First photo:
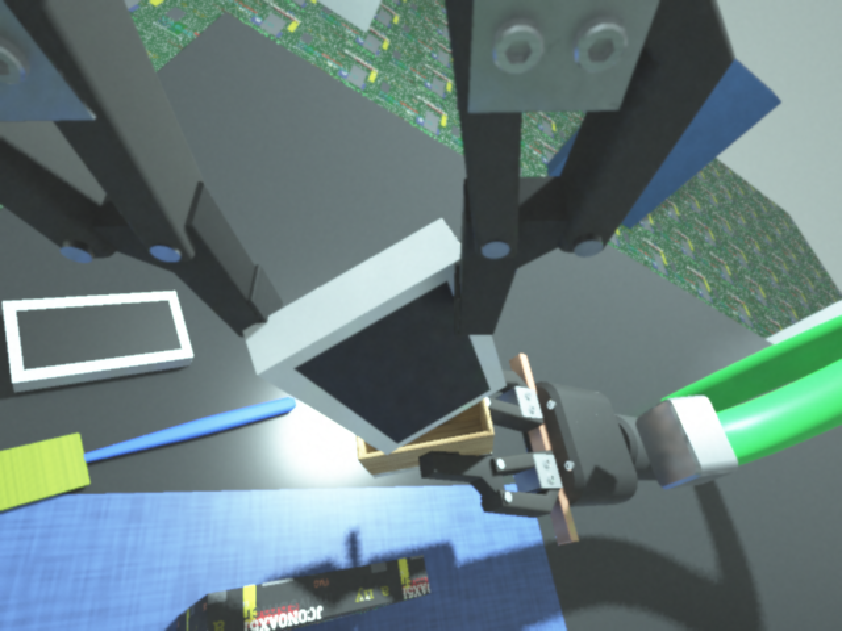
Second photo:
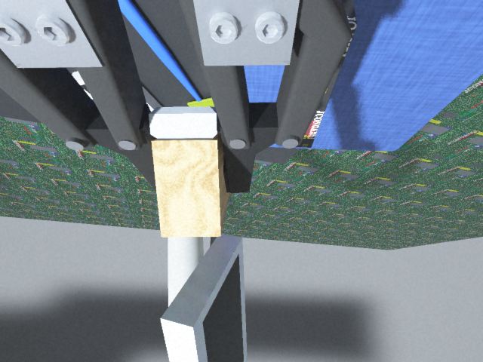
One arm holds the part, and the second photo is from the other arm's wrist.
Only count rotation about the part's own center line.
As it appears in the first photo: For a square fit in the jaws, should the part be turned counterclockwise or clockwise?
clockwise
